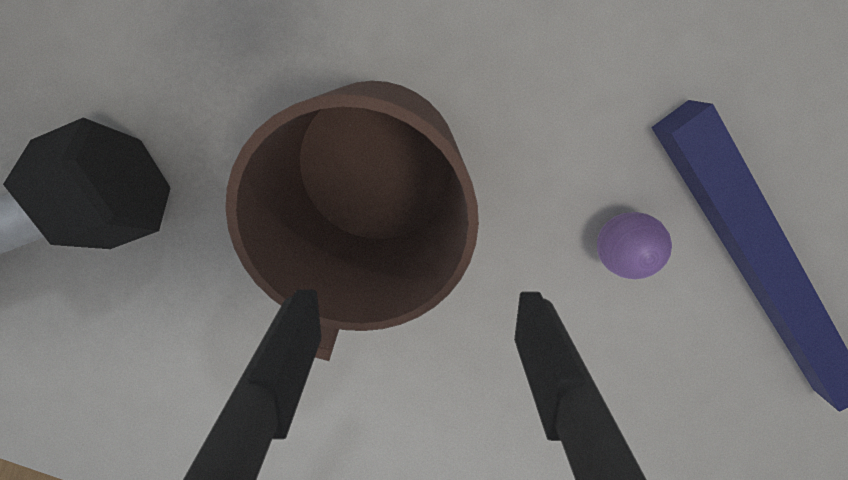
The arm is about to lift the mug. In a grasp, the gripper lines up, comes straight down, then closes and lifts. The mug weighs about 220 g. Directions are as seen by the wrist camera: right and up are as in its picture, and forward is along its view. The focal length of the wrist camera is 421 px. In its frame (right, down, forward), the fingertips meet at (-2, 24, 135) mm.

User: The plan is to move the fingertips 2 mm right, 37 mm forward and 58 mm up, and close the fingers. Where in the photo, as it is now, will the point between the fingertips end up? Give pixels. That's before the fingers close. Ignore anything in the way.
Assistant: (425, 157)

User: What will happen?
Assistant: It's held firmly, and lifts cleanly.
